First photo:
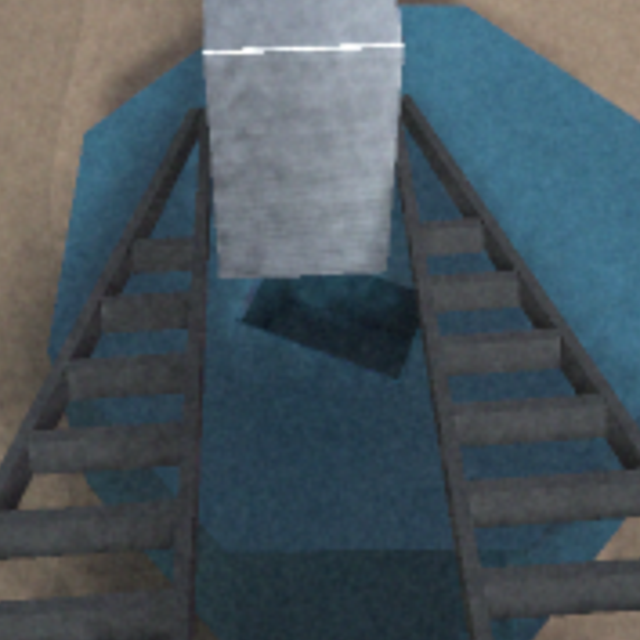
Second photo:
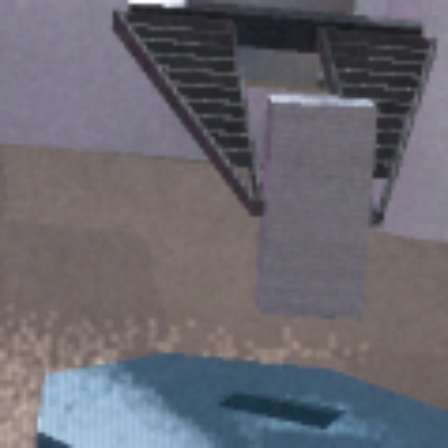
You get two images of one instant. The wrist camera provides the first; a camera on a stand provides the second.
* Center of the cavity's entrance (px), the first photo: (336, 304)
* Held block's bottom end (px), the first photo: (301, 236)
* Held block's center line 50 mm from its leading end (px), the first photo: (301, 18)
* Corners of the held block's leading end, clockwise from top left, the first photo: (219, 202), (378, 195), (386, 272), (219, 280)
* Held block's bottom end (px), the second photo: (307, 310)
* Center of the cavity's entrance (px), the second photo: (278, 407)
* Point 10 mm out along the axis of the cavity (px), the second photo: (282, 367)
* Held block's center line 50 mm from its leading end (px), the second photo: (321, 108)
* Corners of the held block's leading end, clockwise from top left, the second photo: (254, 301), (354, 306), (363, 320), (260, 315)
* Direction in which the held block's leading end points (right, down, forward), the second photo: [-0.05, 0.99, 0.11]
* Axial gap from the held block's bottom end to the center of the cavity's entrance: 24.1 mm
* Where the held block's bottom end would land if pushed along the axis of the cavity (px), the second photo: (297, 405)
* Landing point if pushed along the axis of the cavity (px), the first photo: (306, 321)
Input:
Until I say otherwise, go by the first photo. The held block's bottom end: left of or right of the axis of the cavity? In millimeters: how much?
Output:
Left, 5.1 mm
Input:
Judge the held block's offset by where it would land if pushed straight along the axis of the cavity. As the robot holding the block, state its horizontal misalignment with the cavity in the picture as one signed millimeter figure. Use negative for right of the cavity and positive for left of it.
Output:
+5.1 mm
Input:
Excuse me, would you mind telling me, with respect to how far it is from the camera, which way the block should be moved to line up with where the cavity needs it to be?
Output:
Farther from the camera
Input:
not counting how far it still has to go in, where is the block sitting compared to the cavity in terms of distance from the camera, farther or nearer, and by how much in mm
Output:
nearer, 2.7 mm
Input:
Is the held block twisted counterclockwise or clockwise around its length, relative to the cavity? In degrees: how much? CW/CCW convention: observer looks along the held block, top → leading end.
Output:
Counterclockwise, 26°
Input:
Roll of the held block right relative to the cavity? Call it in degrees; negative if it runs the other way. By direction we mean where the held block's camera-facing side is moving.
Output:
26
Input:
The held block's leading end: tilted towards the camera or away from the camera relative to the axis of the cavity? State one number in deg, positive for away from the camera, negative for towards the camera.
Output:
1
